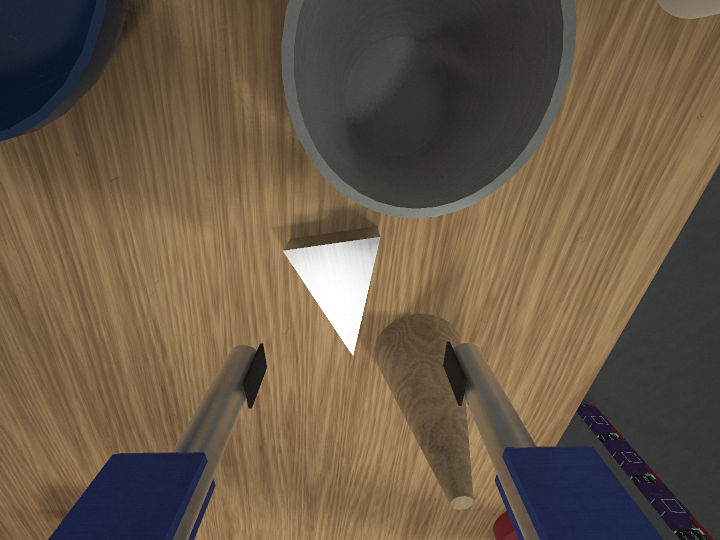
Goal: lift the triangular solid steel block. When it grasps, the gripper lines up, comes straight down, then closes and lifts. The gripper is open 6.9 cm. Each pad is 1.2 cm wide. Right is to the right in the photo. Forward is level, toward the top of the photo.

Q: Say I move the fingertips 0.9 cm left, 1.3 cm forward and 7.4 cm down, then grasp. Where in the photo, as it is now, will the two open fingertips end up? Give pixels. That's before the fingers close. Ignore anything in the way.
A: (281, 253) and (397, 252)

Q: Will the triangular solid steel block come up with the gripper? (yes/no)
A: yes

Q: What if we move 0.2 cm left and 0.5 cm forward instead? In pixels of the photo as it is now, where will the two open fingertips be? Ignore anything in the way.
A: (257, 344) and (439, 343)

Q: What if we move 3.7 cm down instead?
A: (286, 304) and (423, 303)

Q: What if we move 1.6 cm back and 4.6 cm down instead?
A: (292, 320) and (417, 319)

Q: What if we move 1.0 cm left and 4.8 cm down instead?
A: (270, 294) and (400, 293)
